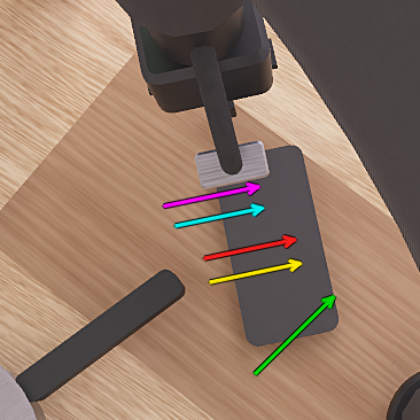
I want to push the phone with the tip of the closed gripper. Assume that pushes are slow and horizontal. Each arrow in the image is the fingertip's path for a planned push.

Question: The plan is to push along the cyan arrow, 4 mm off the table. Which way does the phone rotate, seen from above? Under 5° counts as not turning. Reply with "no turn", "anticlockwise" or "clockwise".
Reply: clockwise
